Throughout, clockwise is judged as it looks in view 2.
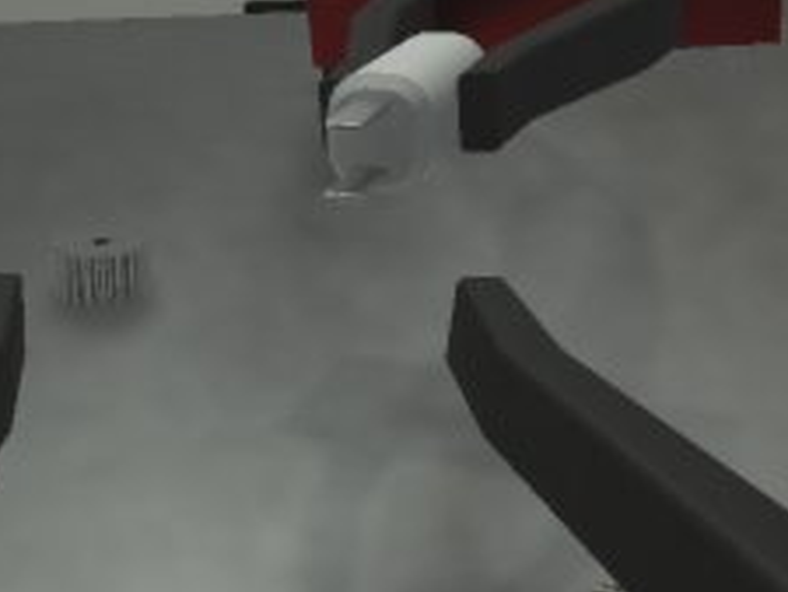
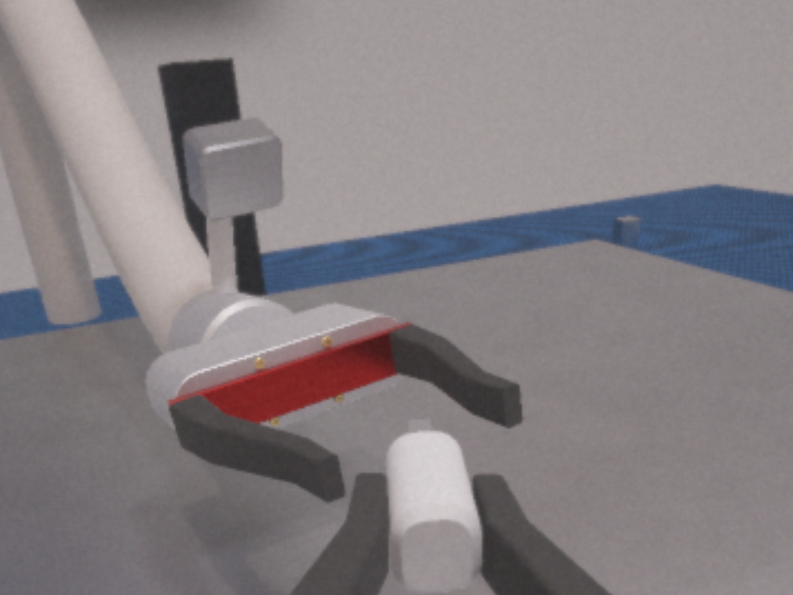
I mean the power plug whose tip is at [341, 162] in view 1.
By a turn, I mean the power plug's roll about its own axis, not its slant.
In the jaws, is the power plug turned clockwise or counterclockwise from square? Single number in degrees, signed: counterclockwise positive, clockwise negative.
6.0
